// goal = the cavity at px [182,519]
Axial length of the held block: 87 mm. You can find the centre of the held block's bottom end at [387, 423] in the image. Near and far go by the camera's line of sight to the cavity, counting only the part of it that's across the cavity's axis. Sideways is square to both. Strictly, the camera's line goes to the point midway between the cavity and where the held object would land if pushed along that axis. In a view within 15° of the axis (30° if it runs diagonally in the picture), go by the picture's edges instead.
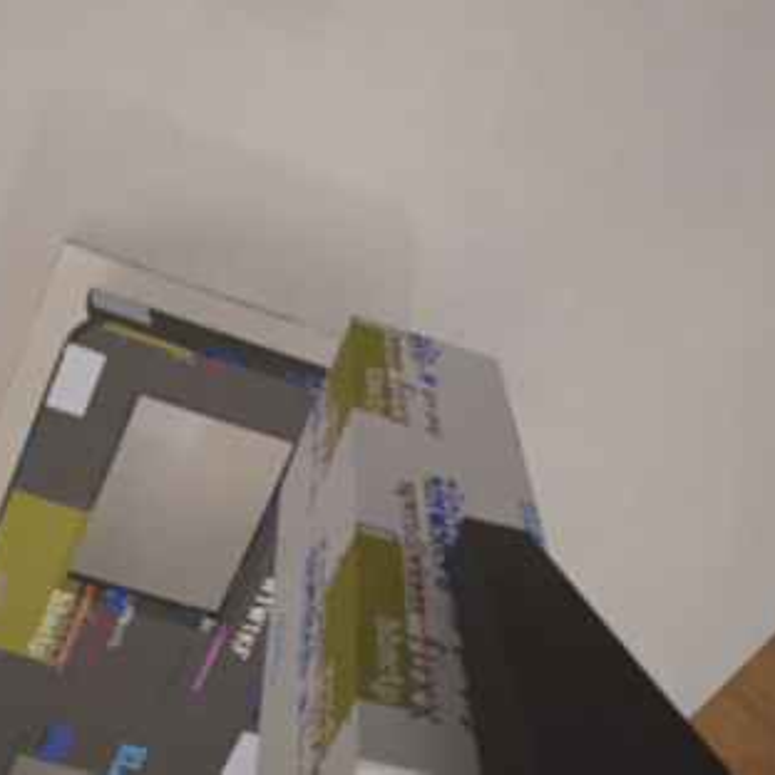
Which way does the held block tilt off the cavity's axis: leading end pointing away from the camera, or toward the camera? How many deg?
toward, 2°
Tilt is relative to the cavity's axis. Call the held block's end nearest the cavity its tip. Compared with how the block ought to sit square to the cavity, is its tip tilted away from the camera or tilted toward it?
Toward it
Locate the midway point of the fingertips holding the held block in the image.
[411, 706]
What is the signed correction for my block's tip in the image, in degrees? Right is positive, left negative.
-15°
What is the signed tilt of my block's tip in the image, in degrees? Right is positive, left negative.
15°
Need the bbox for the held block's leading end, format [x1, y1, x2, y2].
[285, 316, 493, 520]
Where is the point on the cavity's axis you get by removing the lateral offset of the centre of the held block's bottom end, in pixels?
[202, 605]
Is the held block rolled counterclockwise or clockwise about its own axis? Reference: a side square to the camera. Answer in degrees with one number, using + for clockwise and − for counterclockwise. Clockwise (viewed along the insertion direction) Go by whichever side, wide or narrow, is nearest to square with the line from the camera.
+24
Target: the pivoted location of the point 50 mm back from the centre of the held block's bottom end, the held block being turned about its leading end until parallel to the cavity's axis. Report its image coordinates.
[503, 588]
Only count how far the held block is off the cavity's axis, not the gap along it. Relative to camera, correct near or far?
Far
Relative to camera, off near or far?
Near
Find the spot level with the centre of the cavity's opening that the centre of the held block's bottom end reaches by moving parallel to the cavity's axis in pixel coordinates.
[341, 358]
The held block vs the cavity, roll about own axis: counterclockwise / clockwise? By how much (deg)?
counterclockwise, 5°
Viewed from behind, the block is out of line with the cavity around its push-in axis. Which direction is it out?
Counterclockwise
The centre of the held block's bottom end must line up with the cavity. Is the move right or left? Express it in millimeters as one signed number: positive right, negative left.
-37.1
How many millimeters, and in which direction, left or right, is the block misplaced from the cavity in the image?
37.1 mm, right
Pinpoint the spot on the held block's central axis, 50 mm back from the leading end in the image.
[401, 639]
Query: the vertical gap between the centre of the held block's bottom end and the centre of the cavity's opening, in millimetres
29.8 mm
